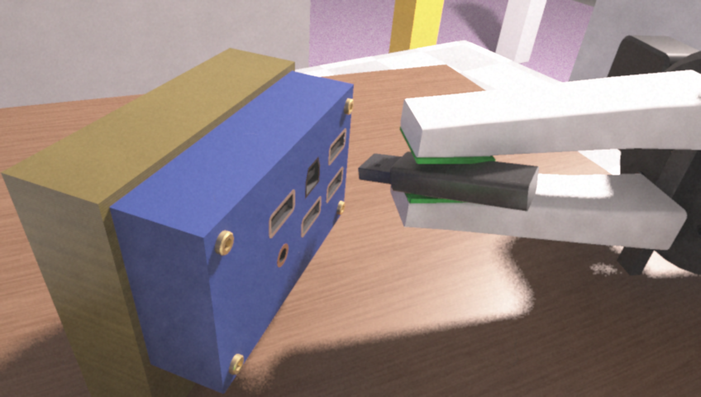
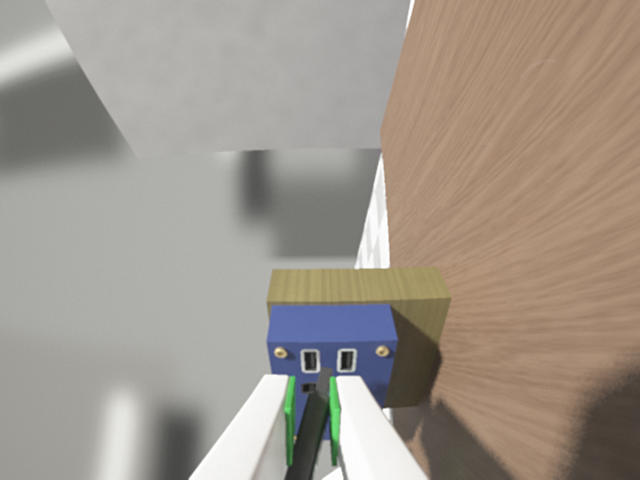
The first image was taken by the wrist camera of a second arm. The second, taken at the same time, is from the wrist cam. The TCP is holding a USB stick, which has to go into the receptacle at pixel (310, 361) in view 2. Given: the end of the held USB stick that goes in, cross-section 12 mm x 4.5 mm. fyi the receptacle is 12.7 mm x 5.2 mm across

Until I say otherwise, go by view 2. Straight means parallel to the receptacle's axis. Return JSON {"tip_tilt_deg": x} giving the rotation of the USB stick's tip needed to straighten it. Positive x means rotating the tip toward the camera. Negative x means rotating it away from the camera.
{"tip_tilt_deg": -8}

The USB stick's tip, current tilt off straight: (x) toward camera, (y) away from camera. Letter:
x

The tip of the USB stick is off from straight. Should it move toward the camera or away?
away

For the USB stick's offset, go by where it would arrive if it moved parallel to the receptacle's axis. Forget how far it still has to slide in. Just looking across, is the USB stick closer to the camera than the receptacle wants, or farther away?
closer

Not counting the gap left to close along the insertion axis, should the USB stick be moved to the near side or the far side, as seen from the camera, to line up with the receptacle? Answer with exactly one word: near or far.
far

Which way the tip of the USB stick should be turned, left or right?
It should be turned to the left.

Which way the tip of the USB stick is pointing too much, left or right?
It points too much to the right.

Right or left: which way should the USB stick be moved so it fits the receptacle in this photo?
left

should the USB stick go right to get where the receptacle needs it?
no
